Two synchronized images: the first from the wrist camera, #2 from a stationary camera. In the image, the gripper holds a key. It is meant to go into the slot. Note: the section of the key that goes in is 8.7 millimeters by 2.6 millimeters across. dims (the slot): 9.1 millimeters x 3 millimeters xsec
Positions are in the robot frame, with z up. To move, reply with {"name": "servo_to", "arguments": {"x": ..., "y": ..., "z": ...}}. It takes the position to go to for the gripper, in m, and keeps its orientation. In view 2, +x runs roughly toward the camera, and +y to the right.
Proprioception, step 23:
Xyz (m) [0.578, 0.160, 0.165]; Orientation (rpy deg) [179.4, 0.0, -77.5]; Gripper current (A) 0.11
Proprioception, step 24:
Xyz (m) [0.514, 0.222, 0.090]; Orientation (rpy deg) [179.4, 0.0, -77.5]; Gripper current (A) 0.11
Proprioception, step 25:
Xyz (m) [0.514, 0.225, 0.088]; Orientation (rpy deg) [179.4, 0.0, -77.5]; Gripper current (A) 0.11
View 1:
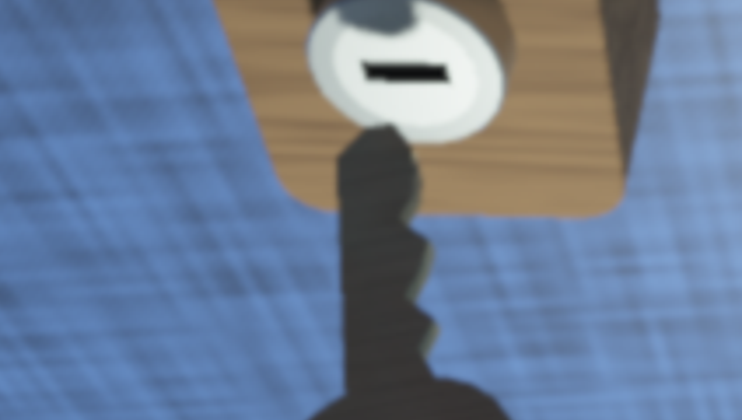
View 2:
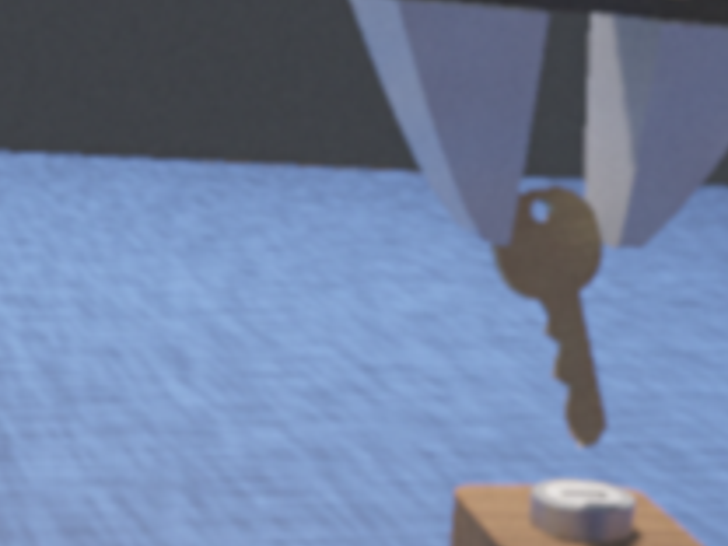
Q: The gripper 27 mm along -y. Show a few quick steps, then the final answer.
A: Now at [0.514, 0.225, 0.088]
Move by [0.000, -0.027, 0.000]
x: 0.514 + 0.000 = 0.514
y: 0.225 - 0.027 = 0.198
z: 0.088 + 0.000 = 0.088
Final answer: {"name": "servo_to", "arguments": {"x": 0.514, "y": 0.198, "z": 0.088}}

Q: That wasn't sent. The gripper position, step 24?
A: [0.514, 0.222, 0.090]

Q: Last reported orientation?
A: [179.4, 0.0, -77.5]
